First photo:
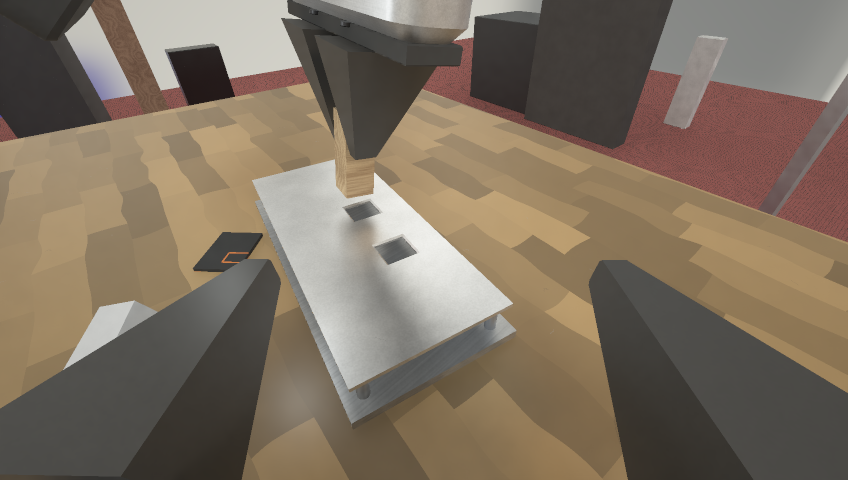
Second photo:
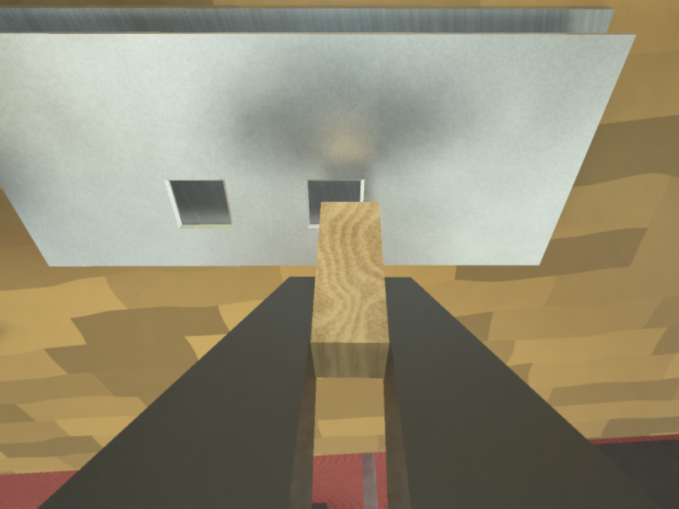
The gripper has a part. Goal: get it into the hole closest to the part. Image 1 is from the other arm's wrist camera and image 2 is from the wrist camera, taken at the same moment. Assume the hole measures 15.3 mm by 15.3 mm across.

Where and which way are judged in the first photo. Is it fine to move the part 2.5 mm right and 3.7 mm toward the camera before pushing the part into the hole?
Not yet. Tilt the part's tail end 7.7 deg left, pivoting on its tip. Then make that move, and push it straight in.
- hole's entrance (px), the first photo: (362, 209)
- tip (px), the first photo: (354, 189)
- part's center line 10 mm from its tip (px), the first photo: (354, 172)
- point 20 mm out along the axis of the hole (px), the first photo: (357, 176)
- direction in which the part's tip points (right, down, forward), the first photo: [-0.11, 0.81, 0.58]
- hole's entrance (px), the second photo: (334, 204)
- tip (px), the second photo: (349, 222)
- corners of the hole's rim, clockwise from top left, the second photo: (307, 182), (361, 182), (359, 225), (309, 226)
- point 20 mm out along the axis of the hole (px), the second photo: (334, 247)
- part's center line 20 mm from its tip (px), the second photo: (349, 280)
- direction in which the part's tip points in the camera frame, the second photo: [0.02, -0.74, 0.67]
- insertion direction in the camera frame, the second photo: [-0.01, -0.64, 0.77]
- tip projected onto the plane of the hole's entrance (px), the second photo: (348, 201)
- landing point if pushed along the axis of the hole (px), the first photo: (357, 206)
